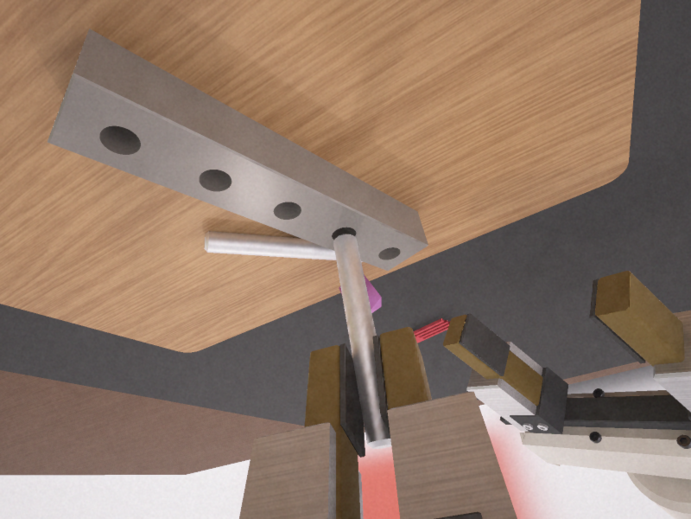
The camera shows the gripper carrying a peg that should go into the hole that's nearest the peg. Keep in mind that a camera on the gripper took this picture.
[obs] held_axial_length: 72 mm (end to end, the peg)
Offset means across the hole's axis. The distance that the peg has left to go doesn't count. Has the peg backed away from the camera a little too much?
Yes
